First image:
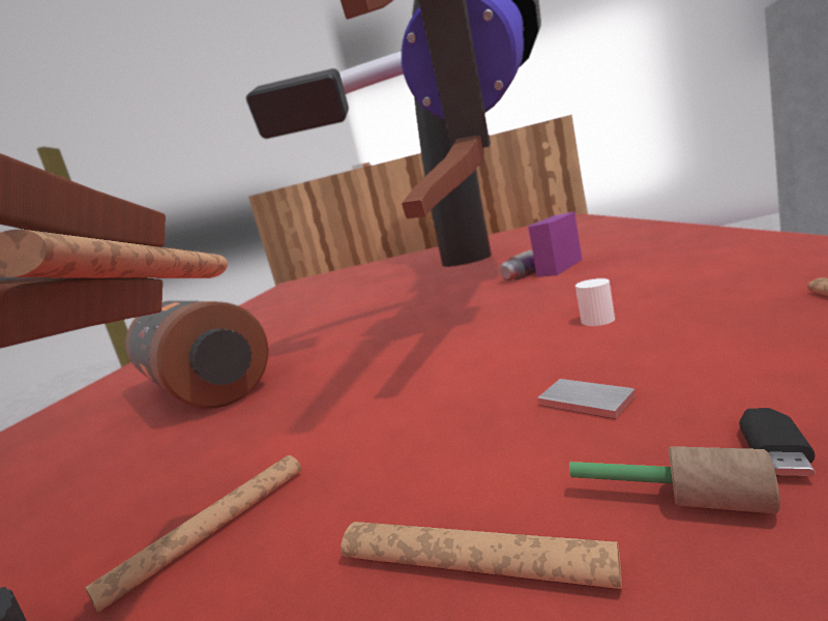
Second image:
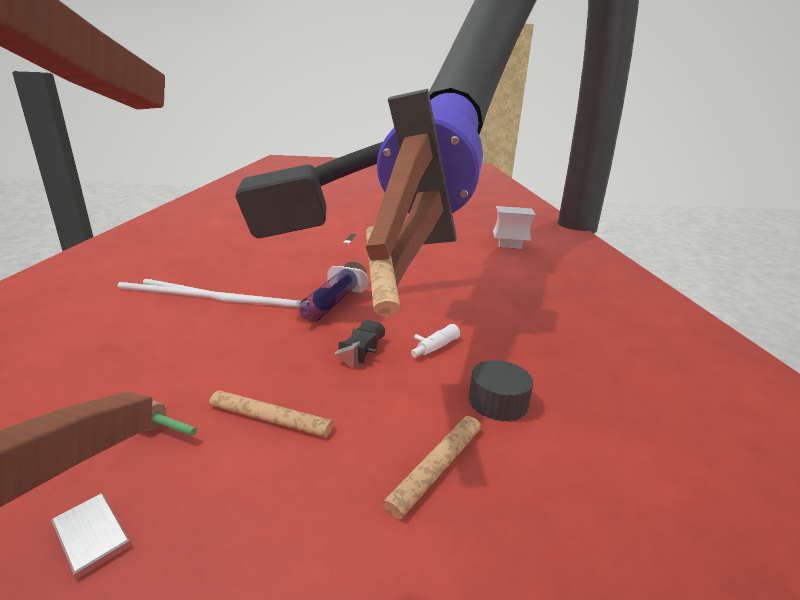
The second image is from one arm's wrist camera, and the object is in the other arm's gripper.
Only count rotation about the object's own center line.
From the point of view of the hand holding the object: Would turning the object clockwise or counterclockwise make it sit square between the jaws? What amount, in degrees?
17° clockwise
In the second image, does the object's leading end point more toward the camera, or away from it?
Toward
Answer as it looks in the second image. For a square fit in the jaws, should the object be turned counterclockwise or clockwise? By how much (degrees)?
17° counterclockwise
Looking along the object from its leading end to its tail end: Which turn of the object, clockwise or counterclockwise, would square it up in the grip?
Counterclockwise
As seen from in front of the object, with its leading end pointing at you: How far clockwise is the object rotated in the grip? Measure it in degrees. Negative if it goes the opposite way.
17
